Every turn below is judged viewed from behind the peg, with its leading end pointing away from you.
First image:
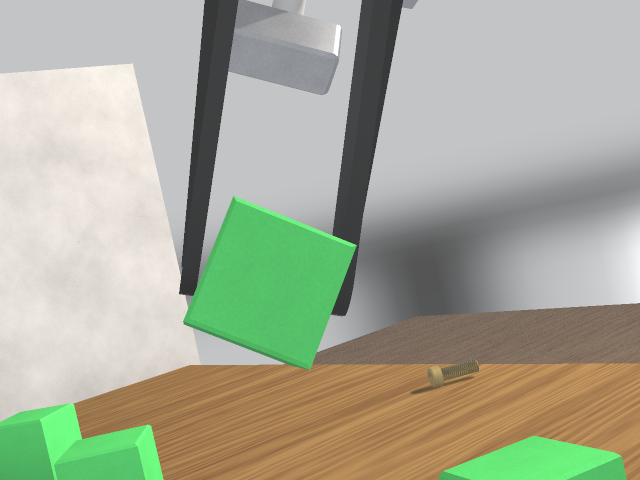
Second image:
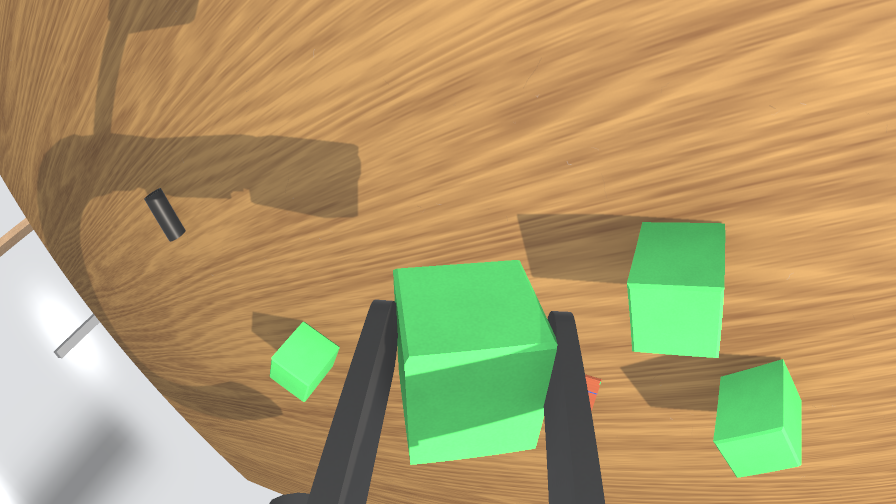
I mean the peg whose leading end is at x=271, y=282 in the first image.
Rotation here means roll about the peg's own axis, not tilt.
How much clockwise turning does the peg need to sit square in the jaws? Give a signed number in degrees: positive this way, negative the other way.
13.6
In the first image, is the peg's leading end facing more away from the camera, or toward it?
Toward
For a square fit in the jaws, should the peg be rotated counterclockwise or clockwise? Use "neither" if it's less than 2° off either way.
Clockwise
